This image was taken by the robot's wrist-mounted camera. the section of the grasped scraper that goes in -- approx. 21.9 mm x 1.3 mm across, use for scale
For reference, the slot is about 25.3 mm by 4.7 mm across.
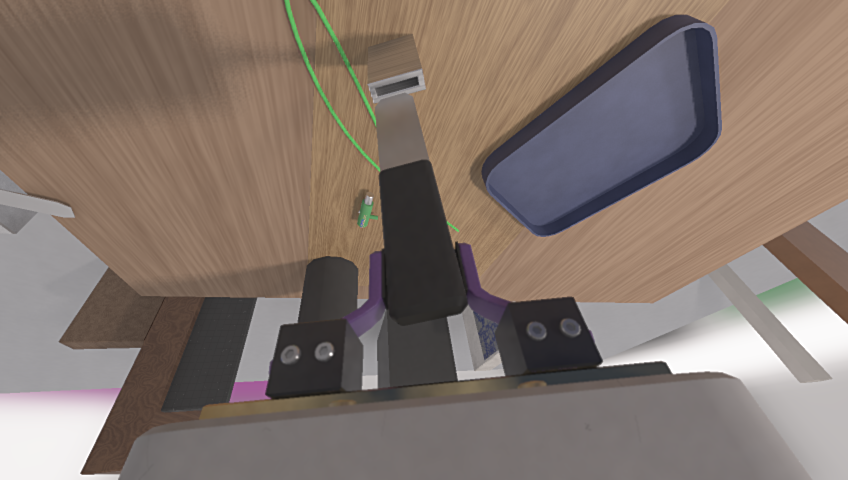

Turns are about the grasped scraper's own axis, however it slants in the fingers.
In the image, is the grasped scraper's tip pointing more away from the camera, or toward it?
away
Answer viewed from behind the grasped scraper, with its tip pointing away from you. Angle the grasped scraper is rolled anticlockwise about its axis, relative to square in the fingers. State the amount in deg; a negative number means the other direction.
9
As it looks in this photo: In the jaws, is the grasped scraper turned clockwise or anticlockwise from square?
anticlockwise
